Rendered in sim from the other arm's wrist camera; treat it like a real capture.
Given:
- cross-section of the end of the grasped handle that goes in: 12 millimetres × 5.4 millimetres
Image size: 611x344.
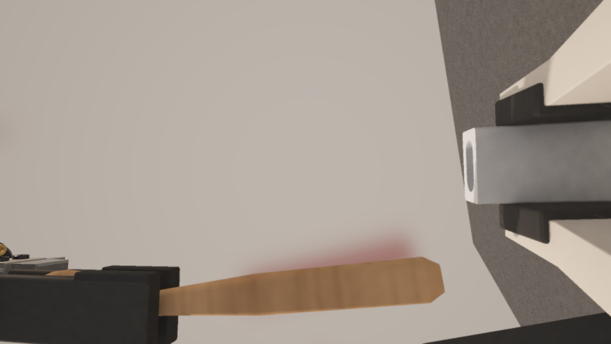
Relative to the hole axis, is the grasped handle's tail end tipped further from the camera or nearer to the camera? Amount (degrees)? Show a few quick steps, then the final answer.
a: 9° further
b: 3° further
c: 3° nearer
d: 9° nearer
If it were straight, the grasped handle would be seen about 81° from end-on
It's seen about 84° from end-on
Its tail end leans 84 - 81 = 3° further from the camera, so its leading end points nearer to the camera
Final answer: b
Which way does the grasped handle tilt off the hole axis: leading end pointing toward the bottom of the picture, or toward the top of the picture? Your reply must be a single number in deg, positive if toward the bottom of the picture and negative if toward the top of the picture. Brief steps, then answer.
Leading end at (441, 278)
50 mm back along its center line: (264, 293)
If it were straight, that would be at (261, 273)
The difference has a component of 20.9 px toward the bottom of the picture
At about 3.52 px/mm, that's 20.9 / 3.52 = 5.9 mm
Its tail end leans asin(5.9 / 50) = 7° that way, so its leading end points toward the top of the picture
Final answer: -7
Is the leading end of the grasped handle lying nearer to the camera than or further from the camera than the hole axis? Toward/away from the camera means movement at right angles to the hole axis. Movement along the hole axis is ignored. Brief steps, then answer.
Leading end at (441, 278), hole at (469, 166)
Gap along the axis ≈ 7.8 mm
Pushed straight in, it lands at (473, 278)
Its miss has a component of 4.9 px further from the camera
Scale that way ≈ 1.04 px/mm
Offset = 4.9 / 1.04 = 4.7 mm
Final answer: further
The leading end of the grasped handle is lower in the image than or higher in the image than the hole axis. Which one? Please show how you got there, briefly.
Leading end at (441, 278), hole at (469, 166)
Gap along the axis ≈ 7.8 mm
Pushed straight in, it lands at (473, 278)
Its miss has a component of 113.0 px toward the bottom of the picture
Scale that way ≈ 3.92 px/mm
Offset = 113.0 / 3.92 = 28.8 mm
Final answer: lower
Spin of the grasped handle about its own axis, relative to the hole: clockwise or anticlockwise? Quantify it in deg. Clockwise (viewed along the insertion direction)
anticlockwise, 8°
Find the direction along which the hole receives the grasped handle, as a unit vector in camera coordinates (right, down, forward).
[0.98, -0.04, -0.20]
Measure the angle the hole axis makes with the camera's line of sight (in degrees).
76°
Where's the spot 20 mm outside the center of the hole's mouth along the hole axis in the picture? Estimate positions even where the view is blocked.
(390, 169)
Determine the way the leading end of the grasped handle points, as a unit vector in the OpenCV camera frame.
[0.96, -0.16, -0.22]
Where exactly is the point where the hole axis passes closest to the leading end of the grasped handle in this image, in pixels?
(437, 167)
